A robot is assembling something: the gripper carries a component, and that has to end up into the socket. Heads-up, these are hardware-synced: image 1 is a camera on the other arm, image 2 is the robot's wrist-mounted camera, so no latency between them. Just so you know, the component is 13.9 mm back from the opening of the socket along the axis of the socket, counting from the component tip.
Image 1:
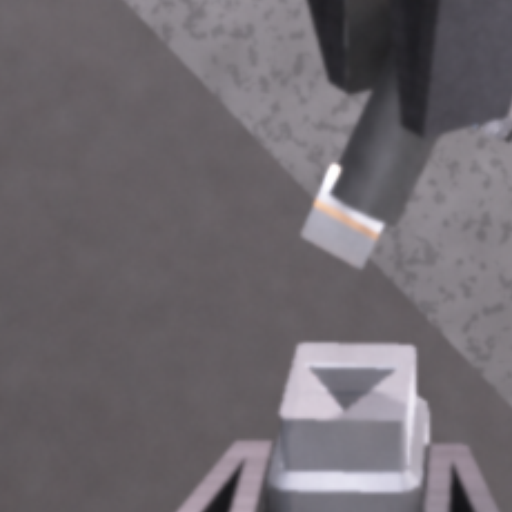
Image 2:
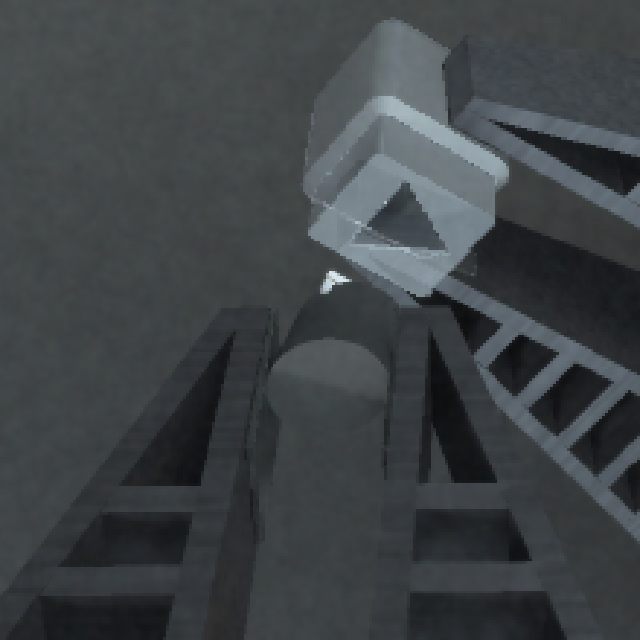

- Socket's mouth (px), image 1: (350, 379)
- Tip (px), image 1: (339, 252)
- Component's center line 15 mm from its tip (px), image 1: (397, 130)
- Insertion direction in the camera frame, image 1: [-0.02, 0.94, 0.35]
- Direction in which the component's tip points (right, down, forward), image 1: [-0.43, 0.90, 0.04]
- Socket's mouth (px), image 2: (401, 227)
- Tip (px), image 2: (354, 310)
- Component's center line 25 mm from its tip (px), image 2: (331, 376)
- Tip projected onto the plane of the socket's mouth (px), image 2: (365, 218)
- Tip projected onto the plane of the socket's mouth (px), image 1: (342, 362)
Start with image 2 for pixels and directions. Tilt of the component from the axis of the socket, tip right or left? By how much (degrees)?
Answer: Right, 3°
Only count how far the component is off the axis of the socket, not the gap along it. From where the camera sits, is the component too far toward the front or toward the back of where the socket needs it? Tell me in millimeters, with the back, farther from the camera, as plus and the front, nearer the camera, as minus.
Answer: -1 mm
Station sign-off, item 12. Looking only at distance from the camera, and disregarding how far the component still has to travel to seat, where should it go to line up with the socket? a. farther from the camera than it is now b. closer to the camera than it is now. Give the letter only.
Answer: a
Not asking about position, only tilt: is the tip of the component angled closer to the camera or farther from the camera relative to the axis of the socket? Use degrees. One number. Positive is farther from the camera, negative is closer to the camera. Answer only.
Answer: +30
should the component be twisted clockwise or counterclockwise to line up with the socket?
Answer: clockwise
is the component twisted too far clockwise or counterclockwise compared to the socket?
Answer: counterclockwise
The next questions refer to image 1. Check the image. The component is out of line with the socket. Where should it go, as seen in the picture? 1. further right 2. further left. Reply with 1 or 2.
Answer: 1
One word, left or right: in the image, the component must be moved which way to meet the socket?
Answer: right
